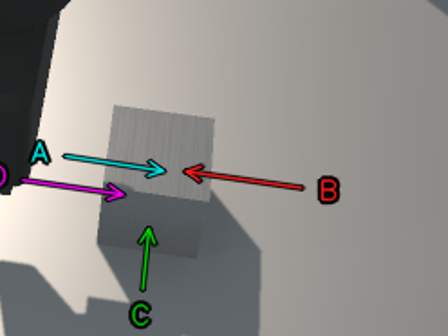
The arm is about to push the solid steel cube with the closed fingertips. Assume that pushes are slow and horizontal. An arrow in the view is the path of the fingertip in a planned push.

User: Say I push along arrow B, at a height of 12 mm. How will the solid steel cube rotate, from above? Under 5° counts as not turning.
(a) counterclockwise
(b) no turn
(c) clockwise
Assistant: a

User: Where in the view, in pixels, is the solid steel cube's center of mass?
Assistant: (154, 181)

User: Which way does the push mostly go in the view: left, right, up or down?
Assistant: left
